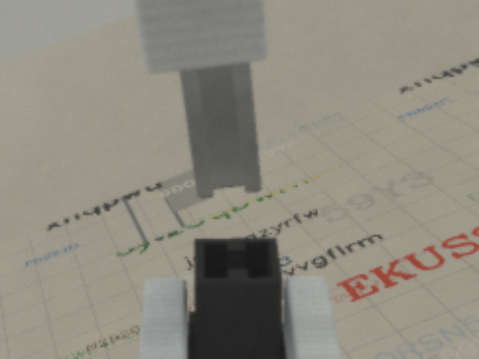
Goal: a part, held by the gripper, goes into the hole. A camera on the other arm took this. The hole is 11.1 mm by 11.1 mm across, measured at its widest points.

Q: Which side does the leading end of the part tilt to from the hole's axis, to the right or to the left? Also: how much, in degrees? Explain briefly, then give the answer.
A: Leading end at [228, 182]
10 mm back along its center line: [221, 120]
If it were straight, that would be at [229, 120]
The difference has a component of 7.5 px to the left
At about 6.76 px/mm, that's 7.5 / 6.76 = 1.1 mm
Its tail end leans asin(1.1 / 10) = 6° that way, so its leading end points to the right
Final answer: right, 6°
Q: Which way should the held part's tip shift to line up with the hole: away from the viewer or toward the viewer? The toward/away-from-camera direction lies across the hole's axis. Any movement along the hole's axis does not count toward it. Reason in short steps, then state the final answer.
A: Leading end at [228, 182], hole at [237, 258]
Gap along the axis ≈ 14.8 mm
Pushed straight in, it lands at [228, 263]
Its miss has a component of 5.0 px toward the viewer
Scale that way ≈ 3.21 px/mm
Offset = 5.0 / 3.21 = 1.6 mm
Final answer: away
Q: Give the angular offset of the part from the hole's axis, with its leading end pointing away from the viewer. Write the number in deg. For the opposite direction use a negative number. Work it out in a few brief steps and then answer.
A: Leading end at [228, 182]
10 mm back along its center line: [221, 120]
If it were straight, that would be at [229, 120]
The difference has a component of 0.3 px away from the viewer
At about 2.74 px/mm, that's 0.3 / 2.74 = 0.1 mm
Its tail end leans asin(0.1 / 10) = 1° that way, so its leading end points toward the viewer
Final answer: -1
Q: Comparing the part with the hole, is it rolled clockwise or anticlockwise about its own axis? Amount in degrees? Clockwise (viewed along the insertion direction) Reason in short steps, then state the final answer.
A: Across its leading end, its midline runs from [201, 185] to [256, 179]
Matched to the hole, that would run from [201, 185] to [256, 179]
So it's rolled about 0°
Final answer: 0°
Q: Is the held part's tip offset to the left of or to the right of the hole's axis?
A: left
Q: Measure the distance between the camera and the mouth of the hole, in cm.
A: 14.5 cm
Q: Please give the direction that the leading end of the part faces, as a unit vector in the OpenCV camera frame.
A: [0.12, 0.79, 0.60]
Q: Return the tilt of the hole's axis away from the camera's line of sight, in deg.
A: 58°
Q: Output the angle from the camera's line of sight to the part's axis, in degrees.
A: 64°
